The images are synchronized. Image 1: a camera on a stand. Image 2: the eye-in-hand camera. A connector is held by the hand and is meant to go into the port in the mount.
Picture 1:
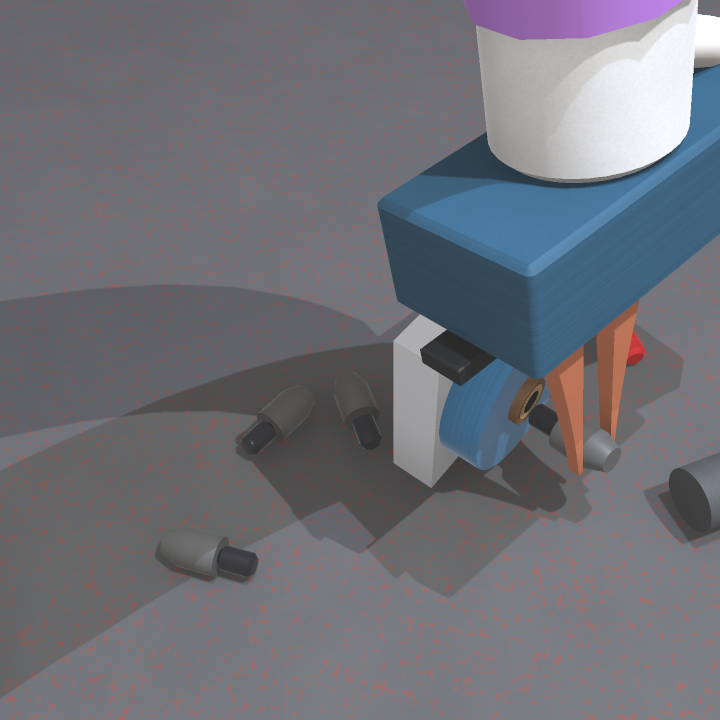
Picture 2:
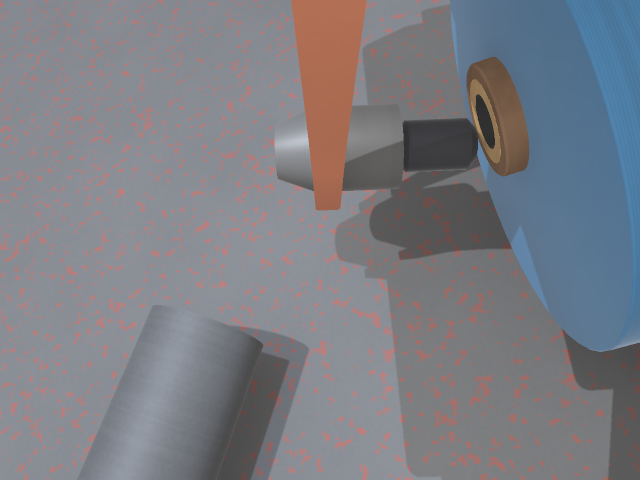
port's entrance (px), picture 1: [531, 401]
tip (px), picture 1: [534, 413]
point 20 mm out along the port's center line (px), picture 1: [577, 428]
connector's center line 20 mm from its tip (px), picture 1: [575, 438]
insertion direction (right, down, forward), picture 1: [-0.78, -0.48, 0.41]
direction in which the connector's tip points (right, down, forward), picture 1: [-0.63, -0.42, 0.65]
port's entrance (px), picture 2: [484, 121]
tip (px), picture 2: [472, 143]
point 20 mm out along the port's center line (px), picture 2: [375, 157]
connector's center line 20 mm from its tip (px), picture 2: [364, 148]
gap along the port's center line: 2.1 mm
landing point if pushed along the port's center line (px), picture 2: [484, 139]
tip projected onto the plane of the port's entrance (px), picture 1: [529, 410]
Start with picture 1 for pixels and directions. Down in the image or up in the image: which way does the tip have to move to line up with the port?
up
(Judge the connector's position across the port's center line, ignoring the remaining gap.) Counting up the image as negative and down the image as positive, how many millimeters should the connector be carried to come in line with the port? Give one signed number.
-3.1 mm
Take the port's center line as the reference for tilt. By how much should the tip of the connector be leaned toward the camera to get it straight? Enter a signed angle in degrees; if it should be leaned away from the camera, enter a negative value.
16.3°
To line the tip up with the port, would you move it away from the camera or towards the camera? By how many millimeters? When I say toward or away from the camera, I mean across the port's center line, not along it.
4.5 mm towards
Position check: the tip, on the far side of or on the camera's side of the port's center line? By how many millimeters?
4.5 mm to the far side
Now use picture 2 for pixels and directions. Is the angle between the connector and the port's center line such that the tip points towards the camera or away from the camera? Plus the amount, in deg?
5.4° away
